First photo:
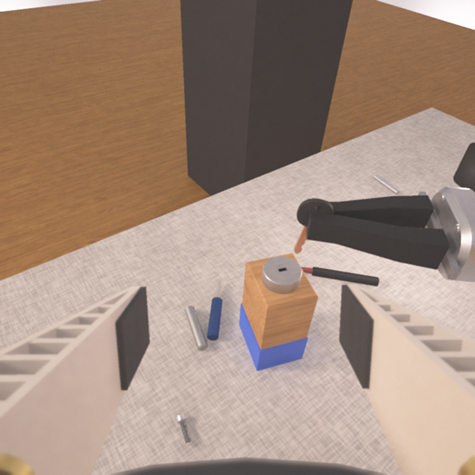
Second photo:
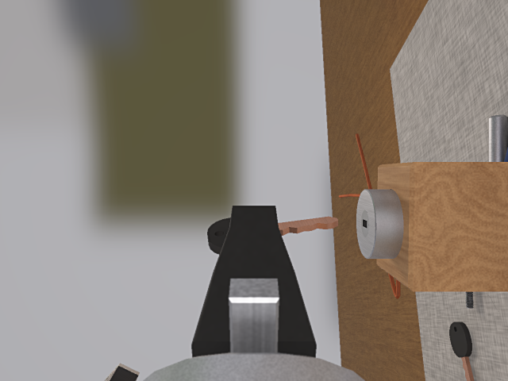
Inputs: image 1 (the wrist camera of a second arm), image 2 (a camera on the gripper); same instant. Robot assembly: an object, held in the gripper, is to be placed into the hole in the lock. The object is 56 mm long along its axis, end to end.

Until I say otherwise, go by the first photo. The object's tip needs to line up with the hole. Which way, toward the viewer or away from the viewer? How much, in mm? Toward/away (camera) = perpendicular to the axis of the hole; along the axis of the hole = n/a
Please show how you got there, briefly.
The first photo: tip at (296, 252), hole at (282, 269)
The second photo: tip at (337, 221), hole at (364, 223)
Let g be the gap along the axis, d the offset away from the first photo's camera, and s the offset to the right in the first photo
s ≈ 8.2 mm
In the first photo it looks 15.5 mm out along the axis: 0.69 g + 0.72 d - 0.01 s = 15.5
In the second photo it looks 11.4 mm out along the axis: 0.96 g - 0.17 d - 0.21 s = 11.4
Solving: g = 15.0 mm, d = 7.3 mm
Answer: 7.3 mm toward
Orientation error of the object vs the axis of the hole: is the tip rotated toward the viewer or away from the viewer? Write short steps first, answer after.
If it were straight, the object would be seen about 46° from end-on
It's seen about 45° from end-on
Its rear end leans 46 - 45 = 1° toward the viewer, so its tip points away from the viewer
Answer: Away
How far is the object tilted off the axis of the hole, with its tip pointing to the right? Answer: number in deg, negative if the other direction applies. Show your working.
Tip at (296, 252)
50 mm back along its center line: (318, 206)
If it were straight, that would be at (307, 202)
The difference has a component of 11.6 px to the right
At about 1.44 px/mm, that's 11.6 / 1.44 = 8.1 mm
Its rear end leans asin(8.1 / 50) = 9° that way, so its tip points to the left
Answer: -9
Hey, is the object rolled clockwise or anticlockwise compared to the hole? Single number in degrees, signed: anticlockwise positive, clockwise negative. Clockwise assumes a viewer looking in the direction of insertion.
-22
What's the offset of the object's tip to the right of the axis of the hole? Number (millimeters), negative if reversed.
8.2
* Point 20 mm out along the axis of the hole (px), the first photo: (285, 252)
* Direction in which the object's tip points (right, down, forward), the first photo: [-0.20, 0.66, 0.72]
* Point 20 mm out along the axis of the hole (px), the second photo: (321, 223)
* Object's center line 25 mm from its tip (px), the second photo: (280, 229)
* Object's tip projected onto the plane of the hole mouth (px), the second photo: (372, 221)
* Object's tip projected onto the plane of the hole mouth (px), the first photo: (293, 265)
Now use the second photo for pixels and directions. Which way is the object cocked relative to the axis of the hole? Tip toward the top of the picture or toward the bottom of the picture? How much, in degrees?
7° up
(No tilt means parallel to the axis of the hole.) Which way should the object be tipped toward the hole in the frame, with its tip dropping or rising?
dropping
